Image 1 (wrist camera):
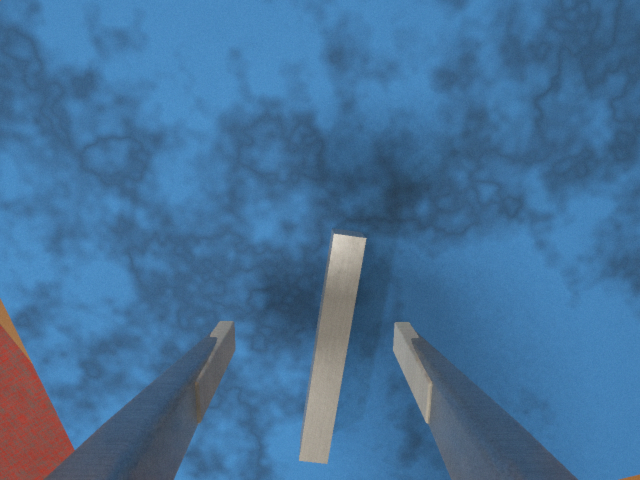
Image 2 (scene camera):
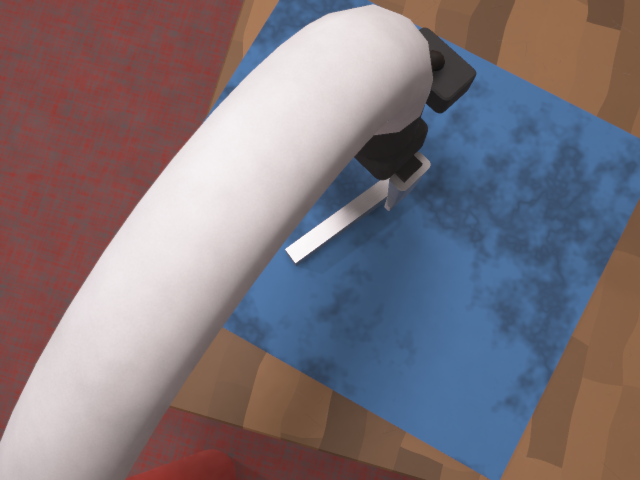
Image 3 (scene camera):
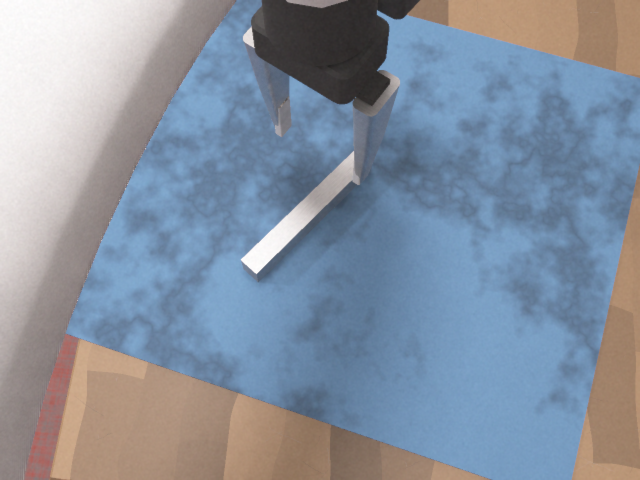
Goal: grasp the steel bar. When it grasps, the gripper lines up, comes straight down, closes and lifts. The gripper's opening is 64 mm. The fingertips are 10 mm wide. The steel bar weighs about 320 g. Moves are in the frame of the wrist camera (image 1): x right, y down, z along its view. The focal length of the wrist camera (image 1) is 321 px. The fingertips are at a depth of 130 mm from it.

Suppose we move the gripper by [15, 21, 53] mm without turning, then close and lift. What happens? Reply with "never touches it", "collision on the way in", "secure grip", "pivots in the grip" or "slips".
secure grip

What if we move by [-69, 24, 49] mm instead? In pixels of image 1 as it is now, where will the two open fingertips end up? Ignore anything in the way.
[134, 352] and [249, 352]

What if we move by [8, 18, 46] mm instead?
[273, 343] and [389, 344]

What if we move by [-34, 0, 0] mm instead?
[150, 335] and [309, 336]
